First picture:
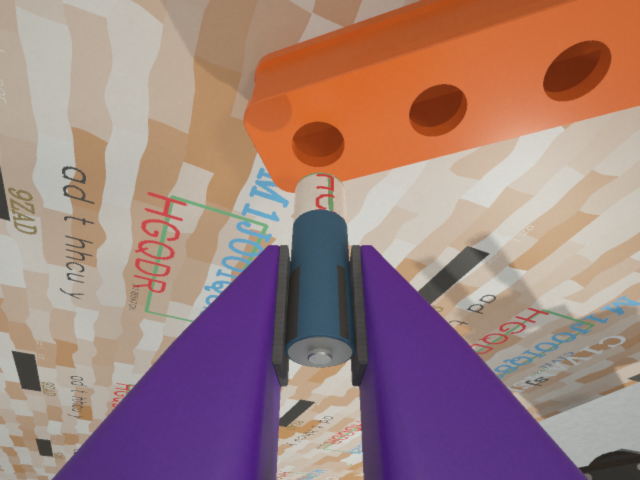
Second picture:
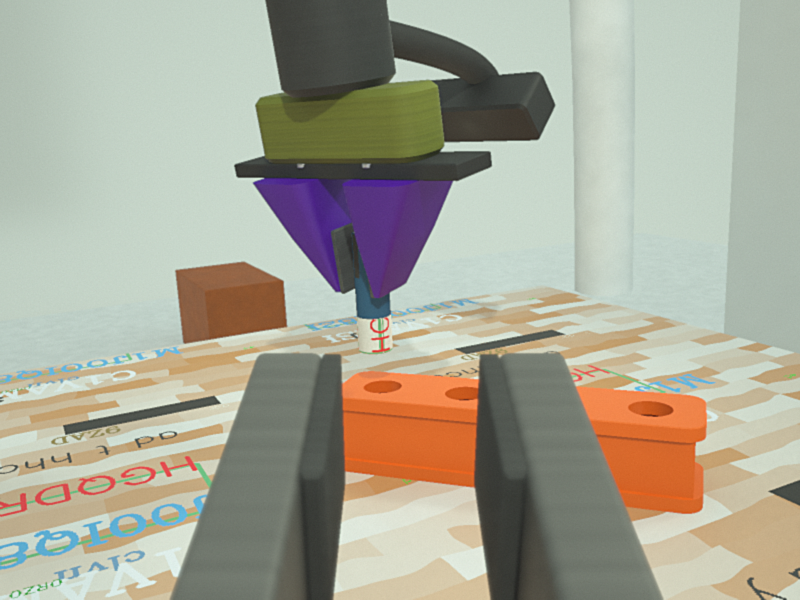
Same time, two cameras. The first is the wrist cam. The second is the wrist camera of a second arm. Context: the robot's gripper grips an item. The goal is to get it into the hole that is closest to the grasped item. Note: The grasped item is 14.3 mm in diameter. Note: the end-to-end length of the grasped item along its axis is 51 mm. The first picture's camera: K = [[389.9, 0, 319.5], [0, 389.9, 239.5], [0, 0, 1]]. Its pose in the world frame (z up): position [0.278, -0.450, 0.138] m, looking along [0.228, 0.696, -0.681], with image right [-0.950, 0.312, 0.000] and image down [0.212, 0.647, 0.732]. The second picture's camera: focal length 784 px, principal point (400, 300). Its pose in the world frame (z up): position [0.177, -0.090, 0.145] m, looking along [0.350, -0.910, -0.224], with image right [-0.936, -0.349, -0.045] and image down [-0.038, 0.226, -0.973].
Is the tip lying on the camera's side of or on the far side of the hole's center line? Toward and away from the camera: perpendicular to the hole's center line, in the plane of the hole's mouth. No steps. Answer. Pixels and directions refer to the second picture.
Camera's side

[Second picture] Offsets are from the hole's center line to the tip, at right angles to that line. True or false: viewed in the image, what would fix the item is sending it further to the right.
True

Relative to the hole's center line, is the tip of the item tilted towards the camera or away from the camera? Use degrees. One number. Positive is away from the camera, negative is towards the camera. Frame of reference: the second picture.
0
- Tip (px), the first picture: (320, 191)
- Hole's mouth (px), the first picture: (318, 145)
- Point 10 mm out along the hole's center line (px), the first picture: (318, 164)
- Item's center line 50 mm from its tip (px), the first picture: (320, 353)
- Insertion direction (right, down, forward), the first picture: [0.00, -0.73, 0.68]
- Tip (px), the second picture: (375, 349)
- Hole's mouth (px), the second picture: (382, 386)
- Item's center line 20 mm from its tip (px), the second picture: (373, 303)
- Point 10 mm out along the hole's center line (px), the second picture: (381, 364)
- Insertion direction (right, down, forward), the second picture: [0.04, 0.97, 0.22]
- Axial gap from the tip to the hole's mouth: 17.5 mm
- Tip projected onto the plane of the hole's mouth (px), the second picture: (377, 389)
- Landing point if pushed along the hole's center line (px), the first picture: (320, 155)
